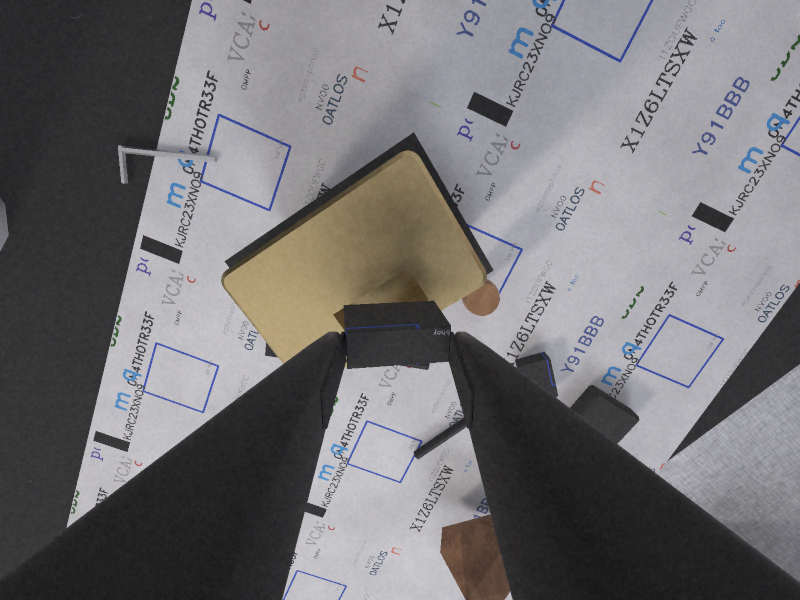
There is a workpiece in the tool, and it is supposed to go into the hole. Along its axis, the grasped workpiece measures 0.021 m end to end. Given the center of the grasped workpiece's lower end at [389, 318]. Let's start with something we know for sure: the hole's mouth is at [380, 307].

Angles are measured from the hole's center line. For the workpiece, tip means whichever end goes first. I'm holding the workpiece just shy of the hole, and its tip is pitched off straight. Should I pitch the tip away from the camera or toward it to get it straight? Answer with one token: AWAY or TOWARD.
AWAY

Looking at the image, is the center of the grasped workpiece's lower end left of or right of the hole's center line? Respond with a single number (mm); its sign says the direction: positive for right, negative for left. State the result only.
3.3

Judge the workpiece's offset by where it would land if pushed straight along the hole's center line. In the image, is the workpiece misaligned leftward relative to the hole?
No

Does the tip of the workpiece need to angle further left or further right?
Further right

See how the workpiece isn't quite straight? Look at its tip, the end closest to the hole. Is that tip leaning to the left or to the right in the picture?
Left

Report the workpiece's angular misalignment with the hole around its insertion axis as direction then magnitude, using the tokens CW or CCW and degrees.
CW 32

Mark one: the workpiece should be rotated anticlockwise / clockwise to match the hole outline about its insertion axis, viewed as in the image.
anticlockwise

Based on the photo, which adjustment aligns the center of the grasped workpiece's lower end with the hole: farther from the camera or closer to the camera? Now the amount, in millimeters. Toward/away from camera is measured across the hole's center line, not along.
closer, 0.1 mm

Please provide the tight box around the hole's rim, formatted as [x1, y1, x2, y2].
[332, 267, 428, 344]

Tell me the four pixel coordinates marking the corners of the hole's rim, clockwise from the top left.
[332, 314], [408, 267], [428, 299], [354, 344]

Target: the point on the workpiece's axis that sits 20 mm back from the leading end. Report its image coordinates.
[399, 346]

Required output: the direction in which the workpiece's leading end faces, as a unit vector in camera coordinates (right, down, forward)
[-0.15, -0.35, 0.92]

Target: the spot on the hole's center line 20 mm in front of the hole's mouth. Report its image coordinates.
[377, 327]

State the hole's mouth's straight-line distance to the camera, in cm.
14.1 cm

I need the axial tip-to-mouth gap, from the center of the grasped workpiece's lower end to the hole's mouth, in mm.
10.9 mm

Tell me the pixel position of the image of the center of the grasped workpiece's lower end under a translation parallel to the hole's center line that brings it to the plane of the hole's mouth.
[390, 308]
